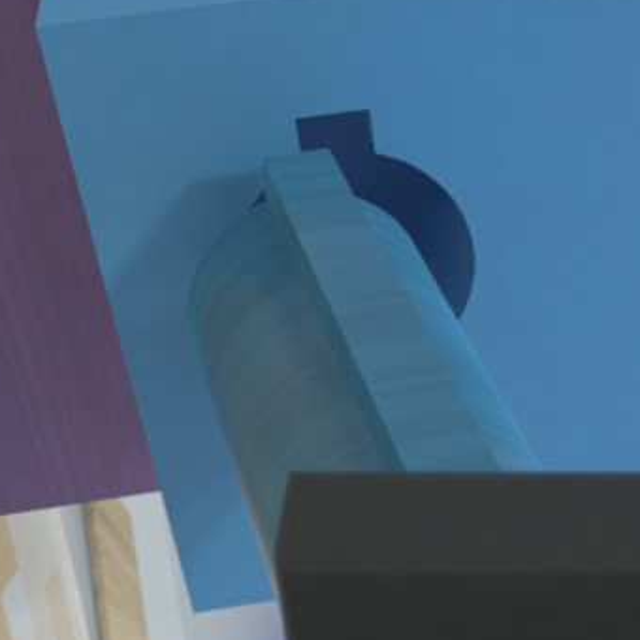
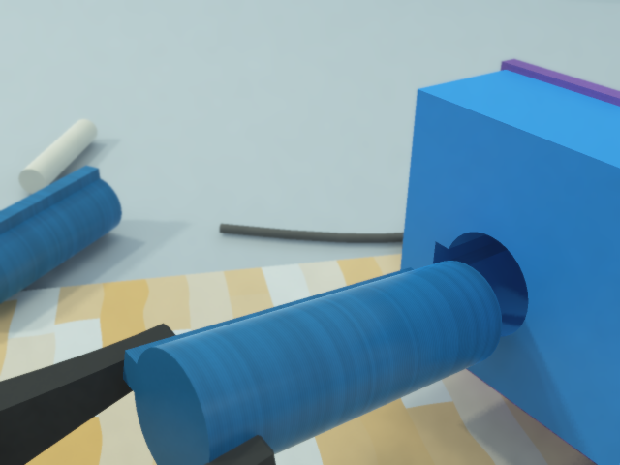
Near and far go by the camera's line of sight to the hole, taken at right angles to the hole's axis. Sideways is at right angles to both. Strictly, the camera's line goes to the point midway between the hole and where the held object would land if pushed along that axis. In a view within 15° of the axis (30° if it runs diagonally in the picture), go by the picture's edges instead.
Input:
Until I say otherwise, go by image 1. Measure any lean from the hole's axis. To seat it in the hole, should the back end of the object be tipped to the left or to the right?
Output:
left

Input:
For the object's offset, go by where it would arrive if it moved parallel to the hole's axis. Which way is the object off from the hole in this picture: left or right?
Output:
left

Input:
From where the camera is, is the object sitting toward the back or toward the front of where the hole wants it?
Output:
front

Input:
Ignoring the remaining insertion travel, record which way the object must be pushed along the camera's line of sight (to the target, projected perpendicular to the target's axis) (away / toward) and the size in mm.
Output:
Away, 0.8 mm

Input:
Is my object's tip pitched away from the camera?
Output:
No.

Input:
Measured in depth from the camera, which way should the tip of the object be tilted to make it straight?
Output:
Away from the camera

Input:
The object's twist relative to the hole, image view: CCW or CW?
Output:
CW

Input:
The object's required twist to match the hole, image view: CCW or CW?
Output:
CCW
